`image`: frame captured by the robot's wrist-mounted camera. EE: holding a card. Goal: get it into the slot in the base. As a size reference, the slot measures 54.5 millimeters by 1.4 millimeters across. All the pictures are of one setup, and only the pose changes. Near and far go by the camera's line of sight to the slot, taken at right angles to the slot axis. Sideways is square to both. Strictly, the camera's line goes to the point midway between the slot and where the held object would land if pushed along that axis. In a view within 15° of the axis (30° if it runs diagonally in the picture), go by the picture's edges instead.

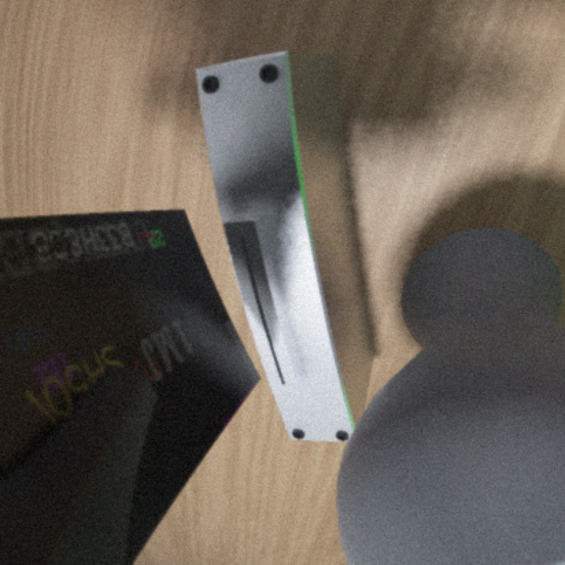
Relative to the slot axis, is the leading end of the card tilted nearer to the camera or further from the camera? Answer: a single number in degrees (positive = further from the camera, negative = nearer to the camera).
+17
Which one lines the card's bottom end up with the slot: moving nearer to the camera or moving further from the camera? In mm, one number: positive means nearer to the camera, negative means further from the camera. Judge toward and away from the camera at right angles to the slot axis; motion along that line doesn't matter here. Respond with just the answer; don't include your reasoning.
-3
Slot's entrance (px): (262, 318)
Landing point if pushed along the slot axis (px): (230, 282)

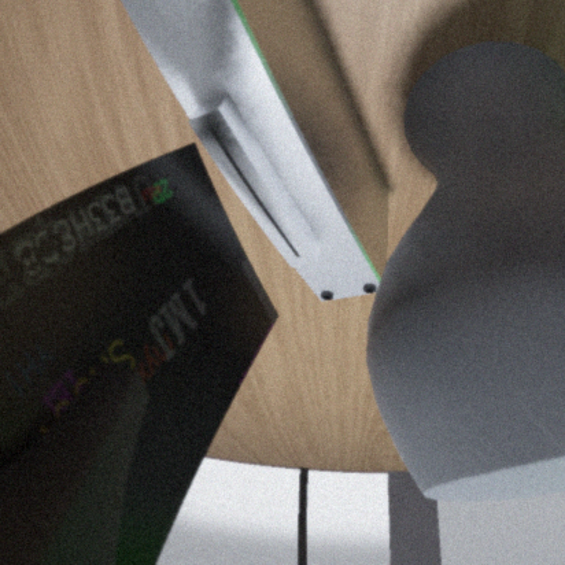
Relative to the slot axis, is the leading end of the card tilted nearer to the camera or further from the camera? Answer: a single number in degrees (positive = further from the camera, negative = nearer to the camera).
+22
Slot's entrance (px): (258, 200)
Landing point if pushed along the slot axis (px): (246, 198)

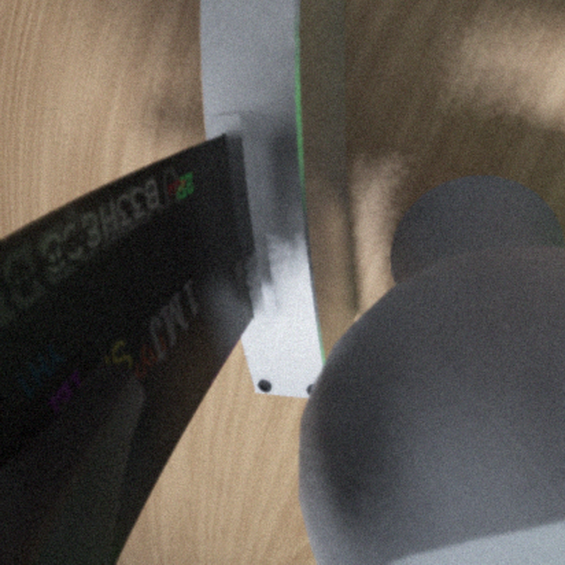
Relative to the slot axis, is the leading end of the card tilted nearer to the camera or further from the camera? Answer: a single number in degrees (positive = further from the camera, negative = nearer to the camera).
0
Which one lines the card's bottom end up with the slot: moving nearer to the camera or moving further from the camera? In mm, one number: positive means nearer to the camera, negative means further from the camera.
0
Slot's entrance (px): (236, 233)
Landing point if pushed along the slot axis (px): (236, 233)

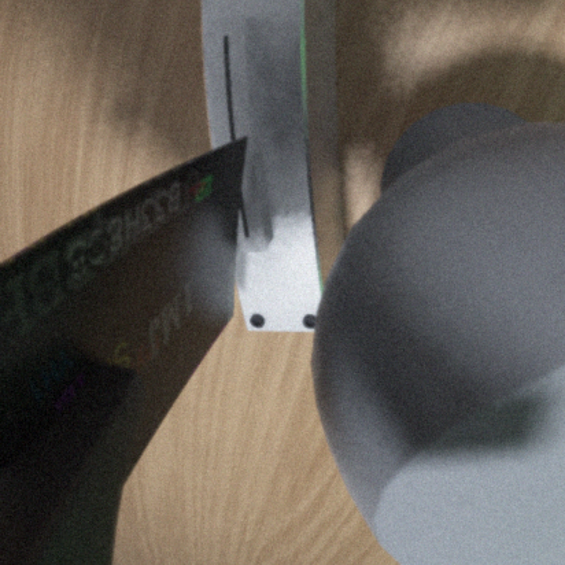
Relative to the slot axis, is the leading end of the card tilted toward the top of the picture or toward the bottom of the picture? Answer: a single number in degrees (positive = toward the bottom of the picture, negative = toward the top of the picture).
+3
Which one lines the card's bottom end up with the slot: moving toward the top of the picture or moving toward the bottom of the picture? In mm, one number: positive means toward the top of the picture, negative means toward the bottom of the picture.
+24
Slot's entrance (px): (233, 141)
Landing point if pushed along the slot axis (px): (240, 228)

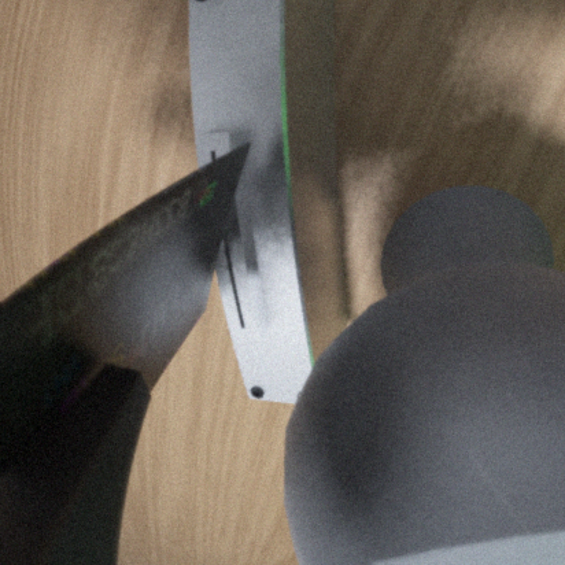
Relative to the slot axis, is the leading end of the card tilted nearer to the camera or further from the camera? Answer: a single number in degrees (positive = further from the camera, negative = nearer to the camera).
+3
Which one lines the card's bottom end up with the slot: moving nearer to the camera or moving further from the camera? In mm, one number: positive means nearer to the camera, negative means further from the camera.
-3
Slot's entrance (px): (226, 247)
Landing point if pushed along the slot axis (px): (224, 232)

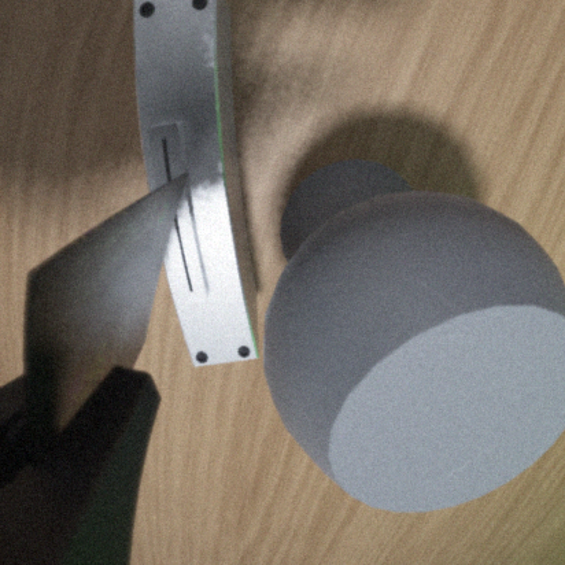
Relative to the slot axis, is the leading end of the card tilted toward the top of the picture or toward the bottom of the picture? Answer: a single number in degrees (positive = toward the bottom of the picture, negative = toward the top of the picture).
+7
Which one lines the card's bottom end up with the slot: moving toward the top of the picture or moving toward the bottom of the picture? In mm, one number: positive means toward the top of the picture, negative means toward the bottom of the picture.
+4
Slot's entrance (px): (176, 219)
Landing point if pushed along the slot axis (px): (175, 232)

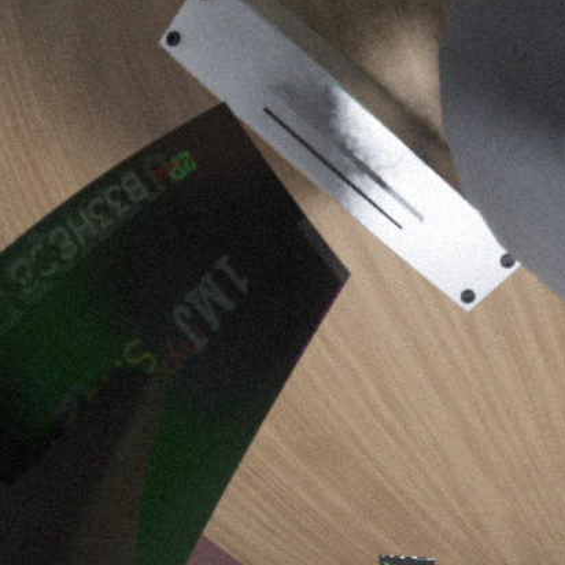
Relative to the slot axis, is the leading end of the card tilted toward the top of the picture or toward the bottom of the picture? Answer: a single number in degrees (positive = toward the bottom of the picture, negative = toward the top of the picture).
-12
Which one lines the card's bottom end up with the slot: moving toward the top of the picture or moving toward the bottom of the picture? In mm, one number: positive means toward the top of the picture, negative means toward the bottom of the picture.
0
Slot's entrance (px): (332, 168)
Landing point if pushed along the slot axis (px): (311, 169)

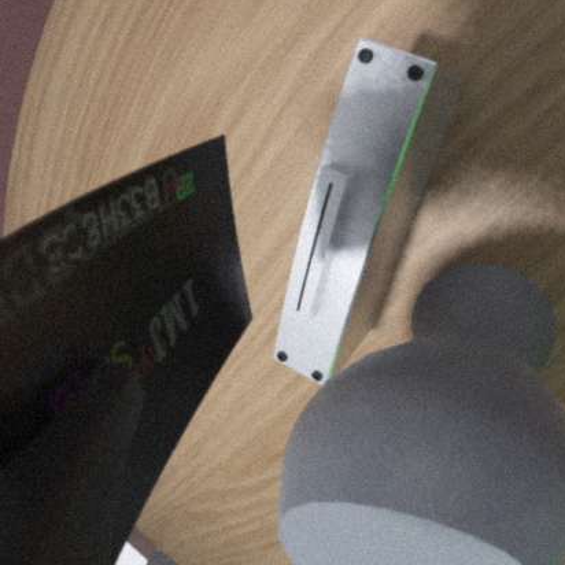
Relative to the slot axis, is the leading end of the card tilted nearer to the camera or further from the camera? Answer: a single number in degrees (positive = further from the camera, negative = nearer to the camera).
+10
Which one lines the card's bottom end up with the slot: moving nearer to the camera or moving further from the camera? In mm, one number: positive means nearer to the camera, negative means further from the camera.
-9
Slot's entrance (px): (312, 251)
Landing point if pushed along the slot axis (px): (308, 200)
